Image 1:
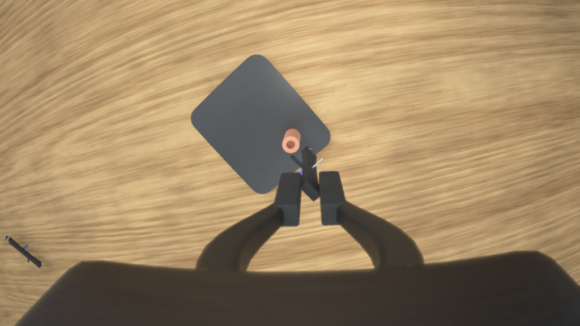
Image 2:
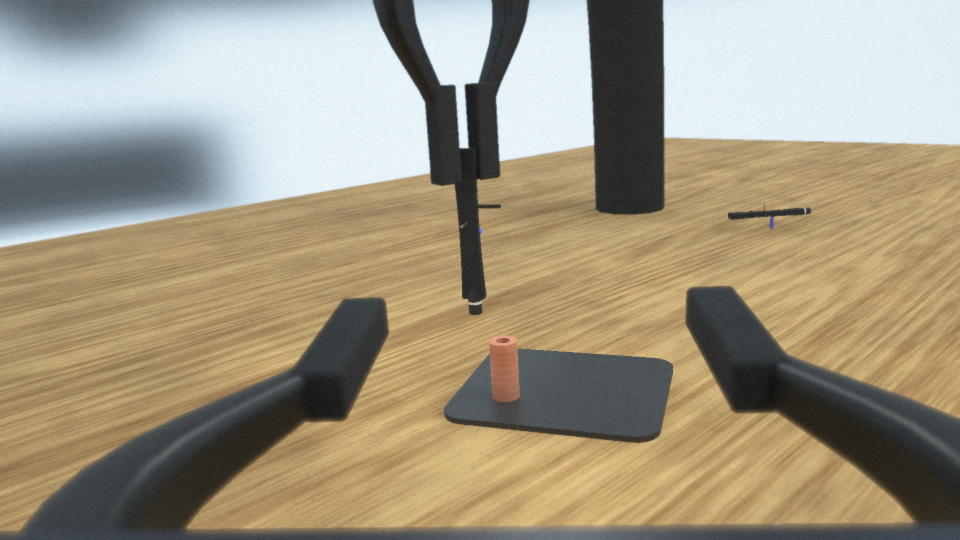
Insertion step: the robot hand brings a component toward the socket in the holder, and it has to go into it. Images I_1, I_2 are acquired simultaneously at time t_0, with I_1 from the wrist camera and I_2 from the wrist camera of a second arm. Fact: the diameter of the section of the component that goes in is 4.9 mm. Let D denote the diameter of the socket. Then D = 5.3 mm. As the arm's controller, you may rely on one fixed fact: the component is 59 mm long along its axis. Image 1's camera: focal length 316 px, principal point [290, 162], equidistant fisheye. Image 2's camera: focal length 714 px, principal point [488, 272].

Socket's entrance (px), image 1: [290, 144]
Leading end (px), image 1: [308, 150]
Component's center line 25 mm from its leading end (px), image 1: [309, 164]
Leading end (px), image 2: [475, 313]
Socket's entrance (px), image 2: [502, 340]
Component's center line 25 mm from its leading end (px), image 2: [470, 246]
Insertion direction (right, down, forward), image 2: [0.06, 0.96, 0.27]
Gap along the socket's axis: 13.4 mm
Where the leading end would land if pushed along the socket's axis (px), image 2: [478, 347]
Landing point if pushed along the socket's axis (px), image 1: [308, 144]
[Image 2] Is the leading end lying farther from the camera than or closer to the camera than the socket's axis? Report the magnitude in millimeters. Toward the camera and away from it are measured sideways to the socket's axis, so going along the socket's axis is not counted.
5.6 mm closer
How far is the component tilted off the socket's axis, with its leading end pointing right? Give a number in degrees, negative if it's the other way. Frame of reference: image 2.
+0.5
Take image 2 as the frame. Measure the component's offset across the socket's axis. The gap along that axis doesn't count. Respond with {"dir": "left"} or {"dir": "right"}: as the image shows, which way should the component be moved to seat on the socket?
{"dir": "right"}
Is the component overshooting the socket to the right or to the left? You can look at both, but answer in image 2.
left
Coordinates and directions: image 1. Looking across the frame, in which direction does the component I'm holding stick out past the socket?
To the right.
